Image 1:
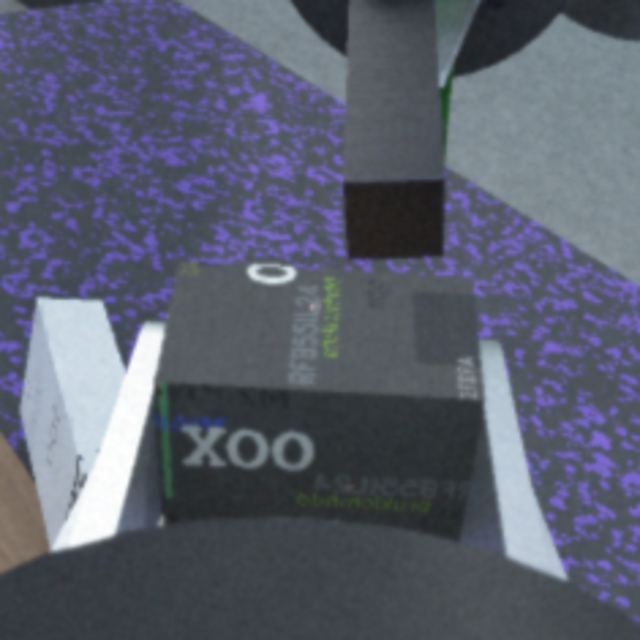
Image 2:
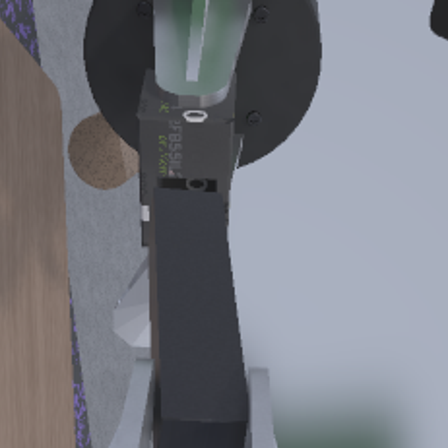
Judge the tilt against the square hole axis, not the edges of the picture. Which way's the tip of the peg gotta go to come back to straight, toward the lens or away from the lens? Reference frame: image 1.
Toward
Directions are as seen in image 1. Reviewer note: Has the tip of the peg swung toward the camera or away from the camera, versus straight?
The tip has swung 6° away from the camera.
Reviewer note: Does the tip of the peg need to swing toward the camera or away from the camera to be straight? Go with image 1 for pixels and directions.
The tip needs to swing 6° toward the camera.
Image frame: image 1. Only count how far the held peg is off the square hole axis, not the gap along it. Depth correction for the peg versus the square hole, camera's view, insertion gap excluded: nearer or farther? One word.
farther
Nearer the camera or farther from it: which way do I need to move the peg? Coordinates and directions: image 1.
Farther from it.
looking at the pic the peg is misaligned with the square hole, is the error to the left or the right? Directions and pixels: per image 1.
to the right
